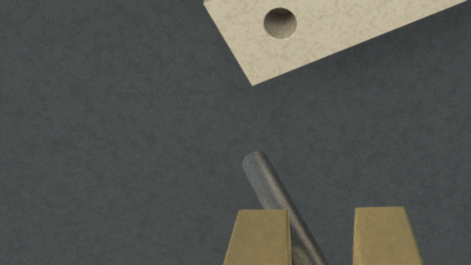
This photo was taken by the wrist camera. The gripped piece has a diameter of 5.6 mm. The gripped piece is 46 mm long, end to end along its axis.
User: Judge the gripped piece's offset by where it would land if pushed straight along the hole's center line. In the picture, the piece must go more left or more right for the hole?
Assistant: More right
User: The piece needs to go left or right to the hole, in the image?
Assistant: Right
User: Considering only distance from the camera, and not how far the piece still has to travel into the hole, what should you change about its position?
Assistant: Move it closer to the camera
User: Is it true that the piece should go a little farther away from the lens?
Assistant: No
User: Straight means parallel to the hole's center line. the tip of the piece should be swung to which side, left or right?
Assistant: right
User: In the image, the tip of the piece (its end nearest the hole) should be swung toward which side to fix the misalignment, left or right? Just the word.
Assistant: right
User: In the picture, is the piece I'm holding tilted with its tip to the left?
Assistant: Yes
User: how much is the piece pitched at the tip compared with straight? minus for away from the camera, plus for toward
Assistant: -6°
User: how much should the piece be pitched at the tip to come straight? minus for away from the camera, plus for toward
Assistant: +6°
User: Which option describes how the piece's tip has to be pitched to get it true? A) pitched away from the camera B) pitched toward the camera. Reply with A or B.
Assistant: B
